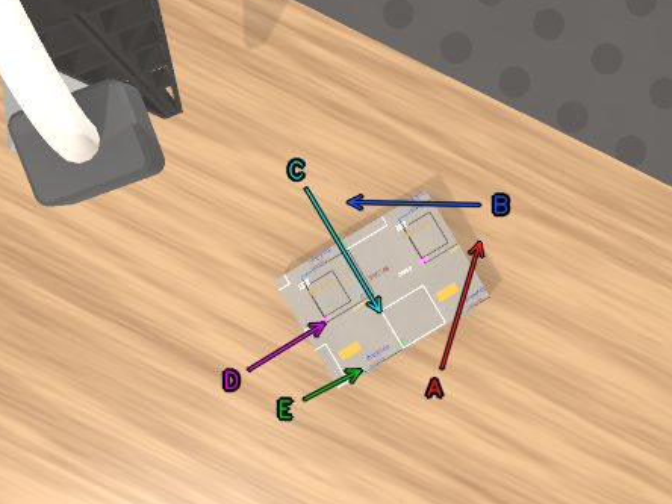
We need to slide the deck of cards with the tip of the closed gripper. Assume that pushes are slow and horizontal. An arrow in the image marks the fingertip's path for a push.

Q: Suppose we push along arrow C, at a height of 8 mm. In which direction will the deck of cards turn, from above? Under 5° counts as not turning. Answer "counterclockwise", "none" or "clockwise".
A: counterclockwise
